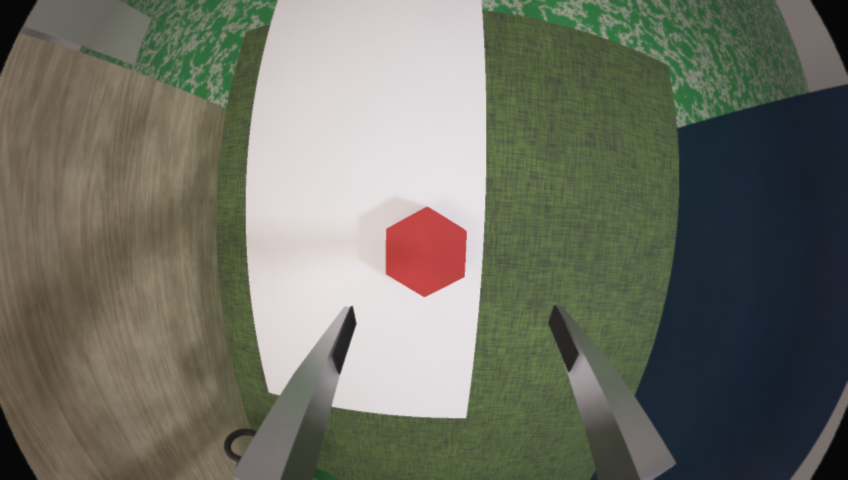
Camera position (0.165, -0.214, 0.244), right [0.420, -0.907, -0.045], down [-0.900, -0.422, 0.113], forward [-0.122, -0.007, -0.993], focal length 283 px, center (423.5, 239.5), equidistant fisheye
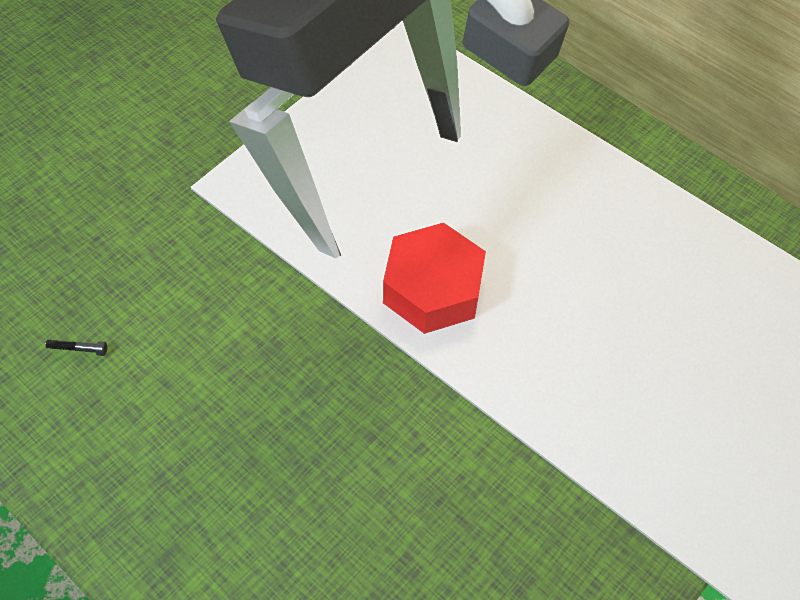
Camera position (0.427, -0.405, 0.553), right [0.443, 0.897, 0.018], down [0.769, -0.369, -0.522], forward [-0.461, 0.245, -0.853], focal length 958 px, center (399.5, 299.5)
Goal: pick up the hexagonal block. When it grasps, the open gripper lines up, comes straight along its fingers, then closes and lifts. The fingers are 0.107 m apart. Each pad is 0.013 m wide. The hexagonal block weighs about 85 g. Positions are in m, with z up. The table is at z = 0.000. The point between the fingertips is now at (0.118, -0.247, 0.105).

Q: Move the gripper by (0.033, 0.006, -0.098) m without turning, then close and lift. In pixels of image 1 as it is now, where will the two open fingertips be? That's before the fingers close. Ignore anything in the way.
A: (395, 236) and (519, 237)

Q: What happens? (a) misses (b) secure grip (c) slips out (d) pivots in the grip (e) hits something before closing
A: e

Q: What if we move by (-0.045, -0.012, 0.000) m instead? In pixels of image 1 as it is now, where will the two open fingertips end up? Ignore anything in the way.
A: (348, 382) and (526, 383)

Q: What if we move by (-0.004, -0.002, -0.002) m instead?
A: (357, 320) and (548, 319)
